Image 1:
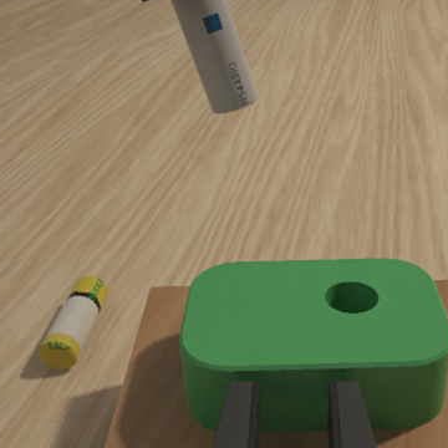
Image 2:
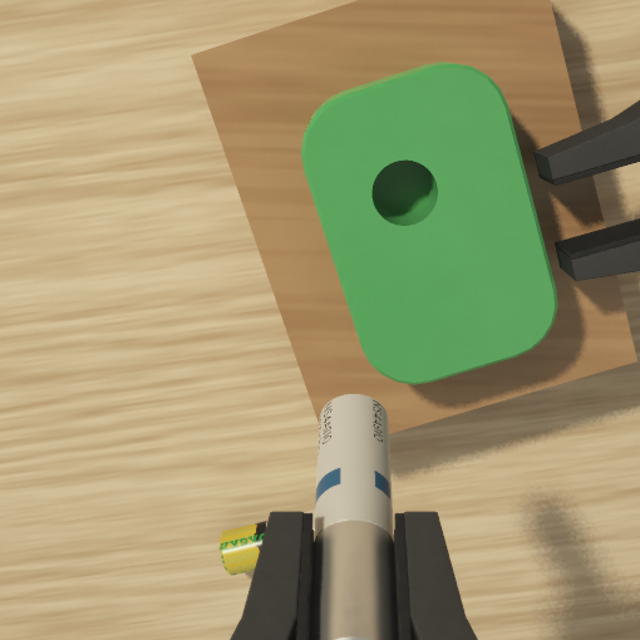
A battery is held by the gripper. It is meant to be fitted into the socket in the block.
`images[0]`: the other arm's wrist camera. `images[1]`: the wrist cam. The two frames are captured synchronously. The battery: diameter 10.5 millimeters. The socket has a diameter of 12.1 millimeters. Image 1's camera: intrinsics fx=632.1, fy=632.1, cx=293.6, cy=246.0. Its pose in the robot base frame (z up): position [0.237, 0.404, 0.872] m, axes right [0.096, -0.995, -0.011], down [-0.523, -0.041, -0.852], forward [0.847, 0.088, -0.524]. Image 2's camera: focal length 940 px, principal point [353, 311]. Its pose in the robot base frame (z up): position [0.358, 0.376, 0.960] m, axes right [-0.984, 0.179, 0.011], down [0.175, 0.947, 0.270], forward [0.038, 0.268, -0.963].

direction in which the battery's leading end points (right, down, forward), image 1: [0.30, 0.86, 0.42]
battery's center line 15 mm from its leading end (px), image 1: [211, 36]
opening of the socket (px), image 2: [404, 193]
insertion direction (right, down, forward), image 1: [0.01, 0.85, 0.52]
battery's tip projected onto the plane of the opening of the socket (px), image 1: [245, 256]
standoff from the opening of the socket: 38.6 mm
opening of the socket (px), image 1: [351, 296]
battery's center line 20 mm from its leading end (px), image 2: [353, 515]
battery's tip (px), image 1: [236, 105]
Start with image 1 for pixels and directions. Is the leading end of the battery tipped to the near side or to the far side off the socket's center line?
near side
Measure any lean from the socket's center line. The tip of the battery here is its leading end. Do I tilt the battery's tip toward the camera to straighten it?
No.
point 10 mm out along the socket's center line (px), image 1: [353, 259]
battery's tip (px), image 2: [353, 419]
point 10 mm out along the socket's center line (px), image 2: [408, 201]
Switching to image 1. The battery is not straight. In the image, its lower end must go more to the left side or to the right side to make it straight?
left
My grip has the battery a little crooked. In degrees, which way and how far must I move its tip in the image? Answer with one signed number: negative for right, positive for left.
17°
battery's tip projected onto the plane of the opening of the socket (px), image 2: [351, 342]
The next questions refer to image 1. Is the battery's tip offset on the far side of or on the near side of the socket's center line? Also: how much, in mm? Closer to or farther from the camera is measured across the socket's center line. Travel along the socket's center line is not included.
17.4 mm to the far side
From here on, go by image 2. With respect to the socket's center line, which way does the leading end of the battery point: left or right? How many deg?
1° right
